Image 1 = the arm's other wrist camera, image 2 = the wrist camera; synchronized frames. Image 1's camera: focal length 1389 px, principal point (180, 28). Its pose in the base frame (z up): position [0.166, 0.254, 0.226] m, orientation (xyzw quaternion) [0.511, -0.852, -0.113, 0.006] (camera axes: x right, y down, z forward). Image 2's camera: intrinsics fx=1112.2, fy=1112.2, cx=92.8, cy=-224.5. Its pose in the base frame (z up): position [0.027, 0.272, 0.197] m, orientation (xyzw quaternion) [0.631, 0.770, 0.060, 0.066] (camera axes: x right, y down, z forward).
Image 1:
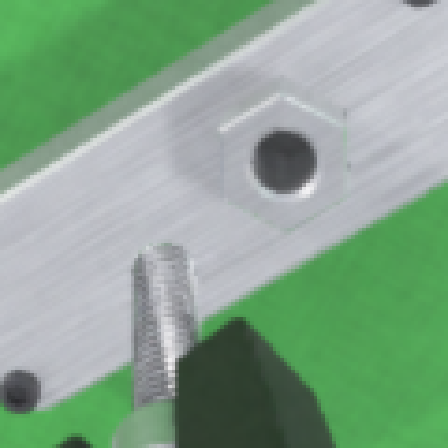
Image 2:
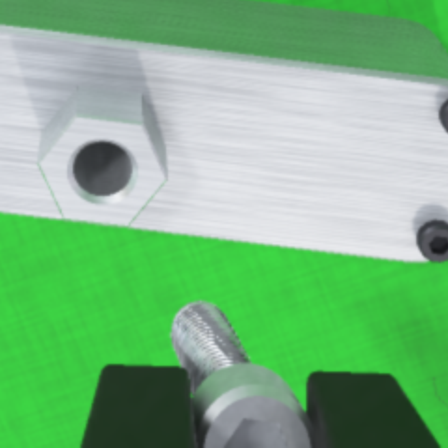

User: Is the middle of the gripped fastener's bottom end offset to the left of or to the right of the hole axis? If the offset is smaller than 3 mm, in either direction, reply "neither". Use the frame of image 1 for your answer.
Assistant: left
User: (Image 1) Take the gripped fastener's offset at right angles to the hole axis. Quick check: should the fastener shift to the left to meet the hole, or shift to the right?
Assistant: It should shift to the right.
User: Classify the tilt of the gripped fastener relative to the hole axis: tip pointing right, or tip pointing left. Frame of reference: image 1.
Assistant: left
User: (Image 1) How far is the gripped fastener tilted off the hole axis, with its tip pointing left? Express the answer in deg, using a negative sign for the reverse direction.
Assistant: 11
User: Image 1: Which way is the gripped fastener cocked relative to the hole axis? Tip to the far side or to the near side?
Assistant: near side
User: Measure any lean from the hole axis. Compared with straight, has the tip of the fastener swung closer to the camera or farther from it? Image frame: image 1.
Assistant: closer
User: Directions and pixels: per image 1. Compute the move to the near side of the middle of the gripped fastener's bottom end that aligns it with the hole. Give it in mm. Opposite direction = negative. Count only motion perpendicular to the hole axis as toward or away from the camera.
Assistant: 7.0
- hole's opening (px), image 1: (283, 164)
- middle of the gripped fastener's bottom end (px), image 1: (163, 266)
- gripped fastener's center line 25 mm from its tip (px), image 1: (170, 415)
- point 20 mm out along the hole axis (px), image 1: (278, 210)
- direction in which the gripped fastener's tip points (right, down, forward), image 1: [-0.04, -0.49, 0.87]
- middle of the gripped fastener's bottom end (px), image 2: (200, 331)
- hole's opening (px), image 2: (102, 171)
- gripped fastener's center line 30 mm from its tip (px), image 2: (246, 429)
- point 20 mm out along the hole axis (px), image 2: (99, 247)
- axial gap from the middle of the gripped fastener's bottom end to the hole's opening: 29.9 mm
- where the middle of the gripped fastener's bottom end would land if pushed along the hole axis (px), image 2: (187, 205)
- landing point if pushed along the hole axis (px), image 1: (187, 190)
